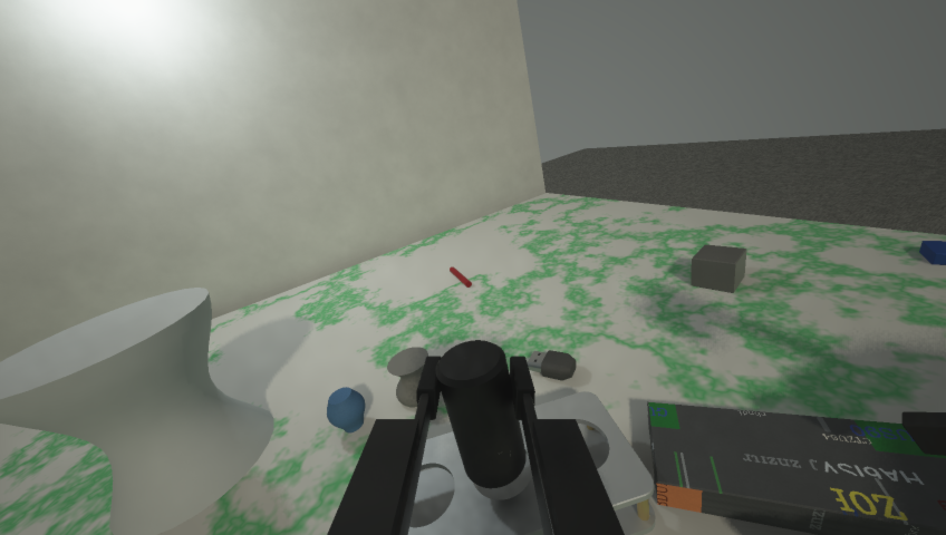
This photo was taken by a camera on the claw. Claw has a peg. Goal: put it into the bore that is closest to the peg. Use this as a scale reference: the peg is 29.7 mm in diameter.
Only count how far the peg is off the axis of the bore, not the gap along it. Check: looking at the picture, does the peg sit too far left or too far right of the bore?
Too far left
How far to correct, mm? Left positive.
-1.8 mm
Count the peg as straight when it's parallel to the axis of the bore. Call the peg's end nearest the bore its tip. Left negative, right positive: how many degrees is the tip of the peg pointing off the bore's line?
-2°
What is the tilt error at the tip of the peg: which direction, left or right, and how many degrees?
Left, 2°
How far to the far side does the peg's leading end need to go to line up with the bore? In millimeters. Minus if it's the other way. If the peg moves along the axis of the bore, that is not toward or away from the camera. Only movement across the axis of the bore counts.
2.5
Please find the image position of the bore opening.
(501, 468)
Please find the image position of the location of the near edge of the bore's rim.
(510, 498)
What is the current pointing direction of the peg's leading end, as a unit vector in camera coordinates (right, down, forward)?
[0.20, 0.92, 0.35]
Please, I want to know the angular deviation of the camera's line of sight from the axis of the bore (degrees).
37
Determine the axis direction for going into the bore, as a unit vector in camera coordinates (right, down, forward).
[0.22, 0.90, 0.38]
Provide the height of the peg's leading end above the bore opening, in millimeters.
9.5
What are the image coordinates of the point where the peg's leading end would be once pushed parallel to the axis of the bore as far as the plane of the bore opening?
(499, 474)
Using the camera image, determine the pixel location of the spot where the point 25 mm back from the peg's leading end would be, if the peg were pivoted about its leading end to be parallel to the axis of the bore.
(484, 422)
